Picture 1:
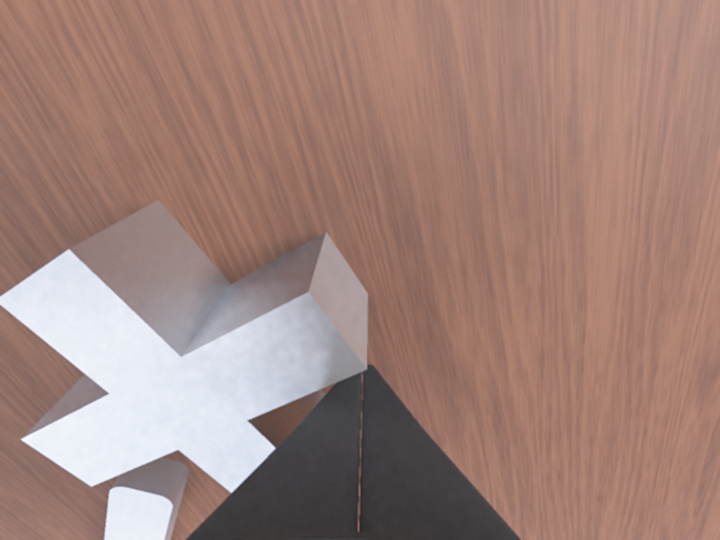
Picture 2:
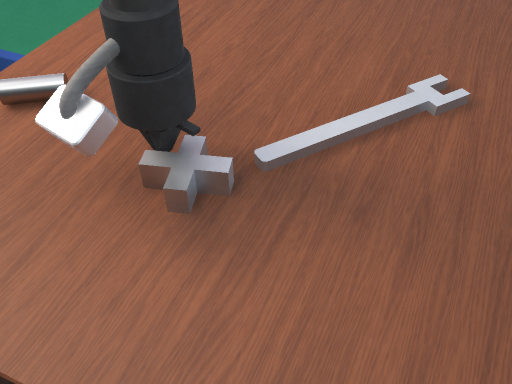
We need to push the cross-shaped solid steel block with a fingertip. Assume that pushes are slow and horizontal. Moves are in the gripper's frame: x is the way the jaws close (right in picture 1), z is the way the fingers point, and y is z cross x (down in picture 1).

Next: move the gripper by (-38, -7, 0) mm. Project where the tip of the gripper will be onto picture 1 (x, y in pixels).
(227, 361)

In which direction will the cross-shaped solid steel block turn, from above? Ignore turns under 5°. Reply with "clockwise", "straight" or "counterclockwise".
straight
